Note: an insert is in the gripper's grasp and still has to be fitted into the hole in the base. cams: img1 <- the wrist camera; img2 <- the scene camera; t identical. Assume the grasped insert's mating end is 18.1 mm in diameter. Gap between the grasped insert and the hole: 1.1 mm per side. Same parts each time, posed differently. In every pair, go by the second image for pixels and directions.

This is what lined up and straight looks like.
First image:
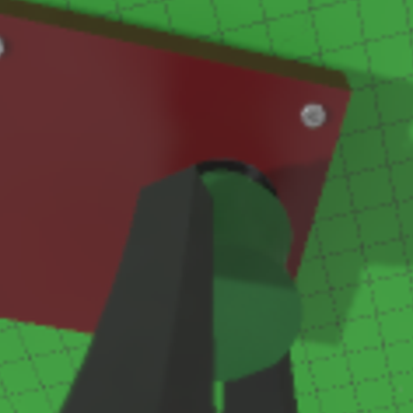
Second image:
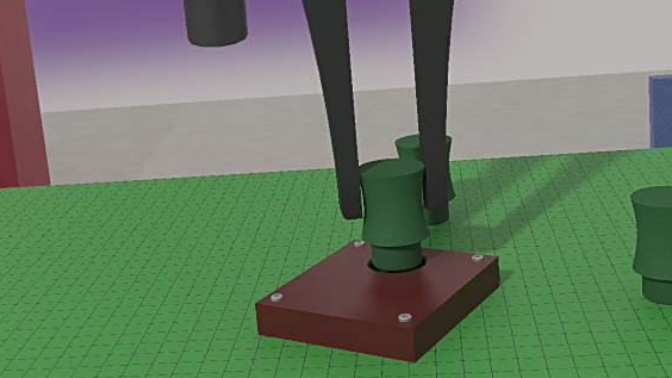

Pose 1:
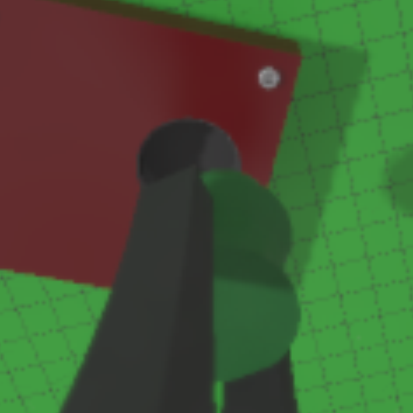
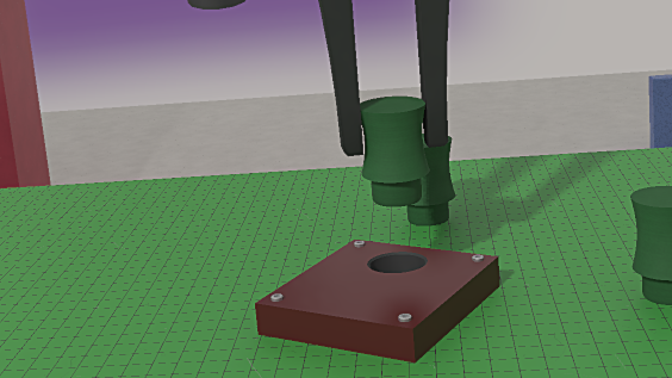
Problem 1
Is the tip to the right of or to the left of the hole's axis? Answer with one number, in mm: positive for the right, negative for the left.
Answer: 1.7

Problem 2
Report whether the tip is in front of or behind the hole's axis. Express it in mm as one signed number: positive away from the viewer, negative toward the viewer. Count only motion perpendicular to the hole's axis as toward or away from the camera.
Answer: 6.8
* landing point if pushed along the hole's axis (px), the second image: (401, 255)
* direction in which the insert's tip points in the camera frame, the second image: [0.08, 0.97, 0.25]
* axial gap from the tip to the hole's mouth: 21.7 mm

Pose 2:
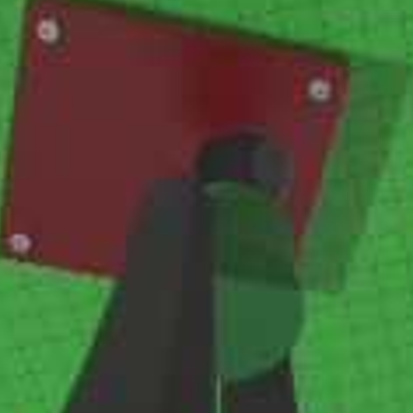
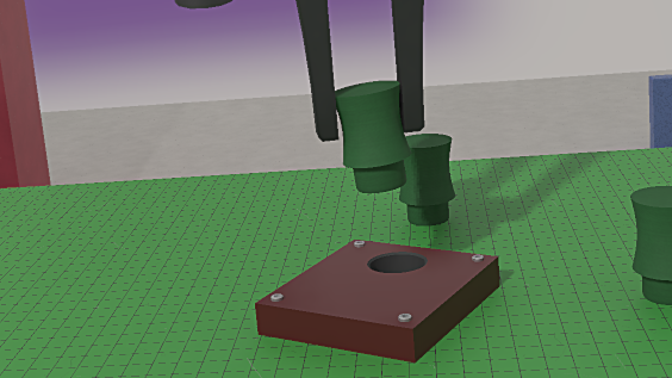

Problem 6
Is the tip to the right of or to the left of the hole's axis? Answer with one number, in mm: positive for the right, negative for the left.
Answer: -3.4

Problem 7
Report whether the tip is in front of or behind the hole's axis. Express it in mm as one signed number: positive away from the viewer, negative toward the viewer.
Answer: -2.8
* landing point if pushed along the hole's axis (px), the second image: (388, 265)
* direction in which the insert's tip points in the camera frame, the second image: [0.17, 0.97, 0.19]
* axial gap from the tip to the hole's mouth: 29.8 mm
